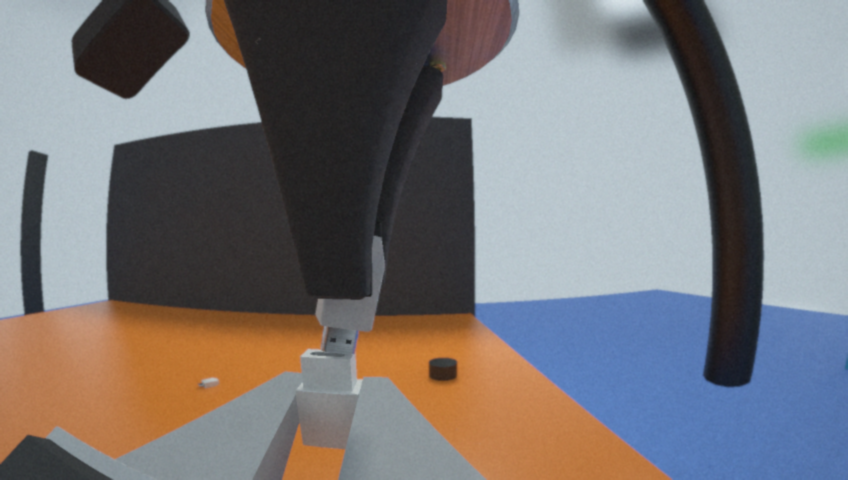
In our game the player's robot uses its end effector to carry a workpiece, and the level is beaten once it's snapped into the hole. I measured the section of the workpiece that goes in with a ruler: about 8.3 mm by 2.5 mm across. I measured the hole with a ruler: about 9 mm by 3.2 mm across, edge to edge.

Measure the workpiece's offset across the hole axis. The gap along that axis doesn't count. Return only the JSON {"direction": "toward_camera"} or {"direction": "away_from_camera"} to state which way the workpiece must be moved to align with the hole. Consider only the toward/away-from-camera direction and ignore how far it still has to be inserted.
{"direction": "away_from_camera"}
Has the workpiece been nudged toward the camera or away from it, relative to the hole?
Toward it
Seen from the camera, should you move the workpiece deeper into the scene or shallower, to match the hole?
Deeper
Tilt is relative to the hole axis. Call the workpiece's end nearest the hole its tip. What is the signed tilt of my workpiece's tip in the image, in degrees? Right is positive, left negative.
-12°
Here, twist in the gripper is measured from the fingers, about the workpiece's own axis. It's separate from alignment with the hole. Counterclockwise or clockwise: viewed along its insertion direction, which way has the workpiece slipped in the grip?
It has slipped counterclockwise in the grip.
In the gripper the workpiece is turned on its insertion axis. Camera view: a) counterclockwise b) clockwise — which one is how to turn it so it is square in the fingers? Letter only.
b
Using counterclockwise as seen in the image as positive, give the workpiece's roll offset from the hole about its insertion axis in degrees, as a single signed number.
25
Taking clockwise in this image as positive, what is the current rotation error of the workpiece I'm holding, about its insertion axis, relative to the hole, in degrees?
-25°
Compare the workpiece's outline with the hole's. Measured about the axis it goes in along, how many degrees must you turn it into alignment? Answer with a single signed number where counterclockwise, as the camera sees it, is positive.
-25 degrees
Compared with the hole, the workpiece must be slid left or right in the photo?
Left
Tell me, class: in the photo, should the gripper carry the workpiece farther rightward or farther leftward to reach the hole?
It should carry it farther leftward.
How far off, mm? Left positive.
-2.2 mm
